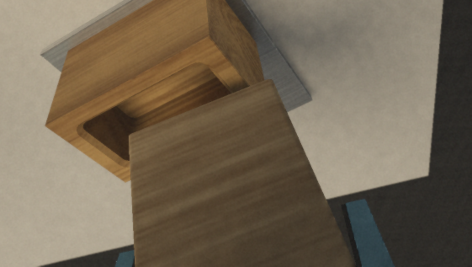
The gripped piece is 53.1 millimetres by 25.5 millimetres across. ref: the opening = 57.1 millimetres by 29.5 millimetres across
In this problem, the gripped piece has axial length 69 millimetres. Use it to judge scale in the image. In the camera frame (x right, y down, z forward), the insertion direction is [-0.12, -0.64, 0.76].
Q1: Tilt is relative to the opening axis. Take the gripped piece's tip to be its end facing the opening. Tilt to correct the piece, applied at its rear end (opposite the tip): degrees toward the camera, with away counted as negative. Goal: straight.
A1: -2°

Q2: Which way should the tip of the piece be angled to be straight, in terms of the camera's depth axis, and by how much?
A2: Toward the camera, 2°

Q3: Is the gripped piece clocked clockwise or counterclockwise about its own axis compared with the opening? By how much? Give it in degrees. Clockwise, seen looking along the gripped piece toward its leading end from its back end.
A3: Clockwise, 13 degrees

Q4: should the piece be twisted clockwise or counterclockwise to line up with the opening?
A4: counterclockwise

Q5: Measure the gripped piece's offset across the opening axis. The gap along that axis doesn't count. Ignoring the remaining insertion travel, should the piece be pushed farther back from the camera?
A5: Yes.

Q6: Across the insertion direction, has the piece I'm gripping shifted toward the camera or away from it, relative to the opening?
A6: It has shifted toward the camera.

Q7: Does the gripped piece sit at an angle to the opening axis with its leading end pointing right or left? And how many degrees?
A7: Left, 7 degrees

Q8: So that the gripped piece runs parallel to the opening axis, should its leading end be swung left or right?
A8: Right

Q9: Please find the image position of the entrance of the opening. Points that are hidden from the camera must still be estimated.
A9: [161, 119]

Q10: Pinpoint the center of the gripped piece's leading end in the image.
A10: [211, 128]

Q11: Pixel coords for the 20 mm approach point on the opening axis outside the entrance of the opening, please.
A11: [160, 161]

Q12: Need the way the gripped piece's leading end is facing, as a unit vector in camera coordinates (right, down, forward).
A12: [-0.24, -0.61, 0.75]

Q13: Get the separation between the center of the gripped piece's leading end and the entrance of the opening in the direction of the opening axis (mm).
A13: 13.2 mm

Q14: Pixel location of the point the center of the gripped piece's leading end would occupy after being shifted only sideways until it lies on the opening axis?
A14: [160, 146]

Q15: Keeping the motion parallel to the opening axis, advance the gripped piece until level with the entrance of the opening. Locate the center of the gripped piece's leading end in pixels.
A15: [209, 102]

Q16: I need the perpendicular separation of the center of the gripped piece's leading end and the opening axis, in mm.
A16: 20.4 mm
